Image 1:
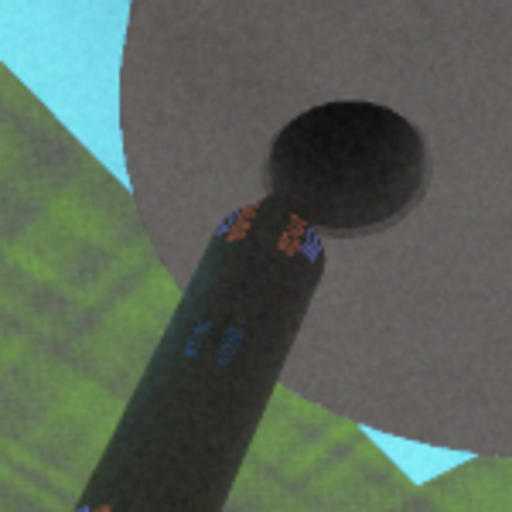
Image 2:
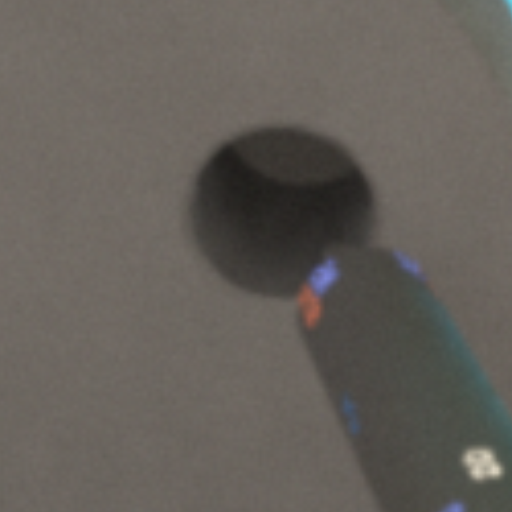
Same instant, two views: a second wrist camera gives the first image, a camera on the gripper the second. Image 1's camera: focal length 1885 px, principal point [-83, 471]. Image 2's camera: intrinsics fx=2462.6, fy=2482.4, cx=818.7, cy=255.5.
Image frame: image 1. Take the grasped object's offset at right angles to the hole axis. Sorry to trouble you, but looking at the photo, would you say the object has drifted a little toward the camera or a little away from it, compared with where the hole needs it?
toward
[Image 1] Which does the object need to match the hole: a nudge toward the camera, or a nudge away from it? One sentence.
It needs a nudge away from the camera.
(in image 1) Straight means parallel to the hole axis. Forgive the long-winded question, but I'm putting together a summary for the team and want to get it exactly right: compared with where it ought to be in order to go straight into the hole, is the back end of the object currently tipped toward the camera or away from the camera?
Toward
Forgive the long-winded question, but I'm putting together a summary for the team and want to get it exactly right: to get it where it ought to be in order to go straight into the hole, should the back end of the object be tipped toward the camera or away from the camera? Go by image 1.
Away
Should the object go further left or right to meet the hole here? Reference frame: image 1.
right
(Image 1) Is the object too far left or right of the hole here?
left
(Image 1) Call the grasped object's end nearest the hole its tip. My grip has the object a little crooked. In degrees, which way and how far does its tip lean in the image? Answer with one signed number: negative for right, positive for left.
-13°
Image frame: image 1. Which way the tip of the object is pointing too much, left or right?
It points too much to the right.
